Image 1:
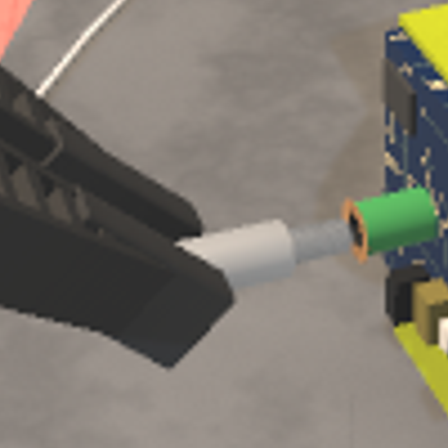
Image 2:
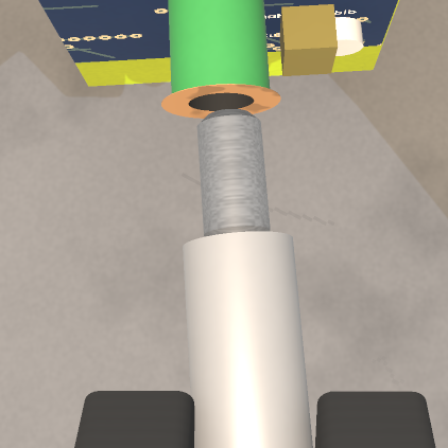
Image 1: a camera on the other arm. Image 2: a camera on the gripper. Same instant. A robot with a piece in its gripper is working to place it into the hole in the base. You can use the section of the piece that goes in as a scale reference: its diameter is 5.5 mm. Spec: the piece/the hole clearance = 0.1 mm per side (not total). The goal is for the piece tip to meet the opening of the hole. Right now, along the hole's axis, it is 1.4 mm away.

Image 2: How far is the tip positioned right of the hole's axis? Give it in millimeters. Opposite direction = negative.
+1
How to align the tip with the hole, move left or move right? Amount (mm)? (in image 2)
Left, 1 mm
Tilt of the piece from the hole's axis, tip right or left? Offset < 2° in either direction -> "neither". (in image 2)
neither
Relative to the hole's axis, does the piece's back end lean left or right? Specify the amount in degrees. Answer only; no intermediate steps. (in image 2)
Right, 1.1°
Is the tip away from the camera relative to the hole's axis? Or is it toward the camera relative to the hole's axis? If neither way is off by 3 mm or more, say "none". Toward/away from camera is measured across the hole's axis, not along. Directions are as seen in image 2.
none
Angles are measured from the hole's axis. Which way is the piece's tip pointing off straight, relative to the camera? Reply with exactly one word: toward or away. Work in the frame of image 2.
away
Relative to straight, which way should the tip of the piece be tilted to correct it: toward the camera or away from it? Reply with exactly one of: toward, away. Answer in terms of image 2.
toward
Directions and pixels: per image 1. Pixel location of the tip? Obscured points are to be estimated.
[349, 233]
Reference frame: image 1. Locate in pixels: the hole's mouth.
[355, 230]
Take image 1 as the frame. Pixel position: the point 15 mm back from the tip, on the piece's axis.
[259, 253]
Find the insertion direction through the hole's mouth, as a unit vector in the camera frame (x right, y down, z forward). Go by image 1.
[0.93, -0.20, 0.30]
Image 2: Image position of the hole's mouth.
[221, 102]
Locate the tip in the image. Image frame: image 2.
[228, 116]
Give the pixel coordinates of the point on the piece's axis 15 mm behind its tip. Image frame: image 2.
[241, 292]
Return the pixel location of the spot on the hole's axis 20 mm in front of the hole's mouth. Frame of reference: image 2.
[233, 340]
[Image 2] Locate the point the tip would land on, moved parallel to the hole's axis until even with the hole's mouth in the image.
[227, 101]
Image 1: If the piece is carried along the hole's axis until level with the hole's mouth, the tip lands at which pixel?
[357, 231]
